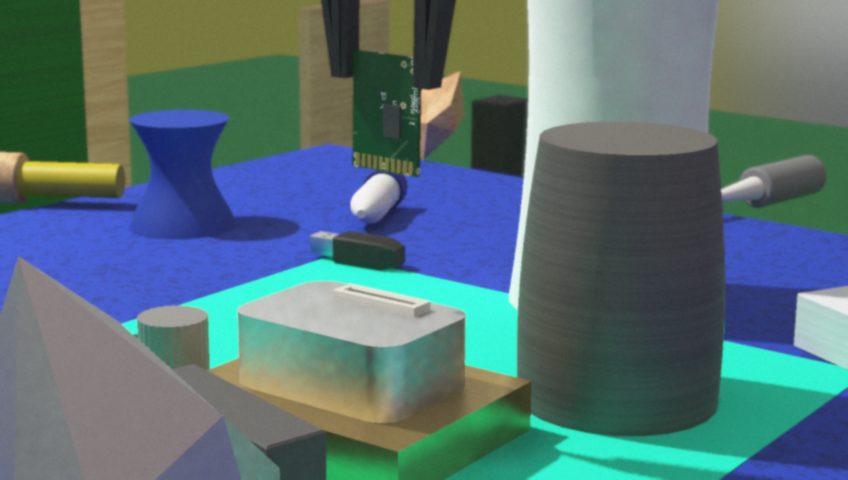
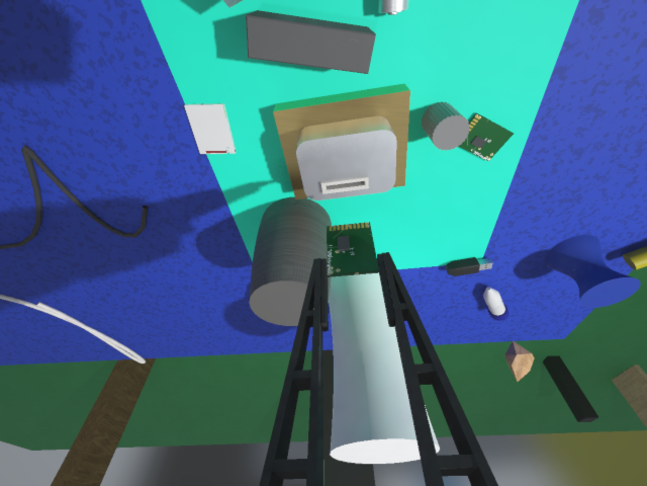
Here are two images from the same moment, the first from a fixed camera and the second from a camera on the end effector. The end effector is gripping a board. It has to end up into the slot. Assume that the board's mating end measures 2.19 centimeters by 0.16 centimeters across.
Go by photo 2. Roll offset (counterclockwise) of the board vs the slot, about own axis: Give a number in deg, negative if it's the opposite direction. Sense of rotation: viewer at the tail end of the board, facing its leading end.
-1
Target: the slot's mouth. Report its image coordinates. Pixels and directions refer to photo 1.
[381, 295]
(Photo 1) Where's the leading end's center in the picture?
[385, 171]
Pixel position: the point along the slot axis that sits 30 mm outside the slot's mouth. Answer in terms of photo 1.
[381, 189]
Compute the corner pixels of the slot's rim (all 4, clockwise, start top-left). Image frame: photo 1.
[344, 289], [351, 286], [418, 301], [412, 304]
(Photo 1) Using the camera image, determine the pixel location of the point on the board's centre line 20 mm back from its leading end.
[386, 98]
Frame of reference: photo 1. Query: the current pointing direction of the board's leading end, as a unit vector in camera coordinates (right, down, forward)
[-0.02, 0.97, 0.26]
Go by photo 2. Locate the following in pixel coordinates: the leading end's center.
[348, 224]
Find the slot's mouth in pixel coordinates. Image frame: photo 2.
[345, 186]
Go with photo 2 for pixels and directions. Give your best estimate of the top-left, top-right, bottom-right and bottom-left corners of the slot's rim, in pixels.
[325, 186], [364, 181], [364, 185], [326, 190]
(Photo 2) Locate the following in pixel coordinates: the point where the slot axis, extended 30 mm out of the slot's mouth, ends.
[349, 217]
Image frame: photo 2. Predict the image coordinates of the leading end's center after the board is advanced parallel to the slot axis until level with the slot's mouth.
[343, 187]
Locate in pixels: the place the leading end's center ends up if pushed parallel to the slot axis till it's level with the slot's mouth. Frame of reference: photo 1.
[385, 295]
